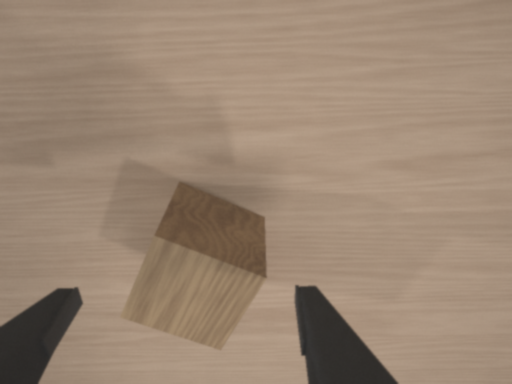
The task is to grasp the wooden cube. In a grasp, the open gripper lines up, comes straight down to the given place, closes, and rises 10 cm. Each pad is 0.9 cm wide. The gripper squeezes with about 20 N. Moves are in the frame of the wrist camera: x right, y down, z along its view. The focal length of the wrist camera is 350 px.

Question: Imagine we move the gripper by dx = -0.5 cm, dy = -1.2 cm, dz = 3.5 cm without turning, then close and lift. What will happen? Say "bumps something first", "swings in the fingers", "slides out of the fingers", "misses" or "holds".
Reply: slides out of the fingers

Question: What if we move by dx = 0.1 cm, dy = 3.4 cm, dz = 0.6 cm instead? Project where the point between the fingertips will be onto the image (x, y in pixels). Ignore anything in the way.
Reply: (192, 368)

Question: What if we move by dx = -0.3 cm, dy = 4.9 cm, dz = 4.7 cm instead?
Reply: (199, 357)

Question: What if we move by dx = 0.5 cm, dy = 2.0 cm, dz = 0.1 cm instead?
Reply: (200, 342)

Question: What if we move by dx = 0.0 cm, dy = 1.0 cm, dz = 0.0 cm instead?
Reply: (187, 318)
